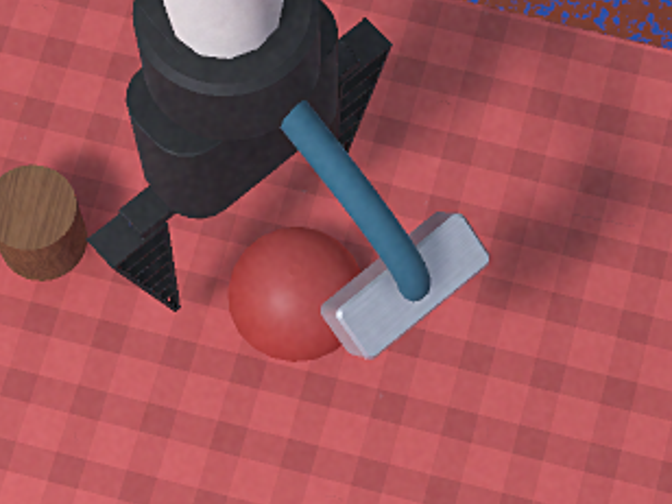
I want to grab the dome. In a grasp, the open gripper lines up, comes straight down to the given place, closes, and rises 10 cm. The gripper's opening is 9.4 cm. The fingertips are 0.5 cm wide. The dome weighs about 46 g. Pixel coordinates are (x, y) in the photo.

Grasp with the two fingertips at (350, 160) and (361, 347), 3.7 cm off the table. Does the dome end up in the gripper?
No.
